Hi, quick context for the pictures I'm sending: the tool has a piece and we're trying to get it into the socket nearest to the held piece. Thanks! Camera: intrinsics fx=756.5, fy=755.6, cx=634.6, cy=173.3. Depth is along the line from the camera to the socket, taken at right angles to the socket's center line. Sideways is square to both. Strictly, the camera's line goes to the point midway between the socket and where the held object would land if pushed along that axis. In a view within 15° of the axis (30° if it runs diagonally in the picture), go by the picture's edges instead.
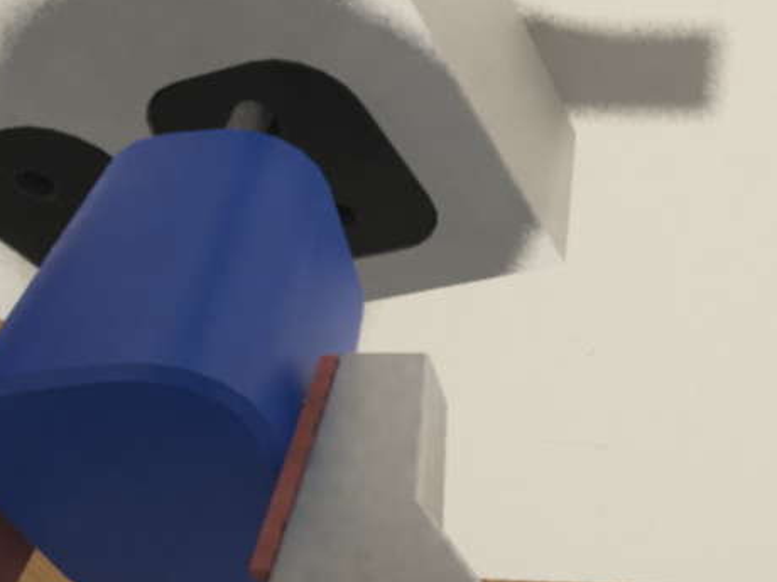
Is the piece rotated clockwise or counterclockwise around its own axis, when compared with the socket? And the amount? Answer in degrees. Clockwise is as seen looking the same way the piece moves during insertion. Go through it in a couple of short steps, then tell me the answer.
Across its leading end, its midline runs from (259, 174) to (292, 171)
Matched to the socket, that would run from (261, 177) to (290, 167)
So it's rolled about 17° clockwise
Answer: clockwise, 17°
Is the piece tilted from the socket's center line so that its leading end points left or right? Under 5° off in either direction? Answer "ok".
ok
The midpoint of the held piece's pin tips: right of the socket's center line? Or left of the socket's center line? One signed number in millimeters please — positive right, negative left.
-3.2
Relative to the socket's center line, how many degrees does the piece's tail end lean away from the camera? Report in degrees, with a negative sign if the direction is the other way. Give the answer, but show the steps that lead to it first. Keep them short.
If it were straight, the piece would be seen about 50° from end-on
It's seen about 39° from end-on
Its tail end leans 50 - 39 = 11° toward the camera, so its leading end points away from the camera
Answer: -11
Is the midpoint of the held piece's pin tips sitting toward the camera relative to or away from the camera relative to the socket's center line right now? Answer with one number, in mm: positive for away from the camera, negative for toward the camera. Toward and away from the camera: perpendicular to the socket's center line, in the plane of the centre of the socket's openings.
-5.1
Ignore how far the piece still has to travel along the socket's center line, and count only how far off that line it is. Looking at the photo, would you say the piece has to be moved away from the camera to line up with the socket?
Yes
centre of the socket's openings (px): (301, 175)
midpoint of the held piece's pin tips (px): (275, 172)
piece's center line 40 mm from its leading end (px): (182, 426)
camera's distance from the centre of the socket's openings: 12.1 cm
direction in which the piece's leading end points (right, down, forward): [-0.16, -0.59, 0.79]
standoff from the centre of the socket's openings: 5.5 mm
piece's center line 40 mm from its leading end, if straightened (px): (138, 461)
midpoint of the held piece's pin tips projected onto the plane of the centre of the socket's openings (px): (289, 145)
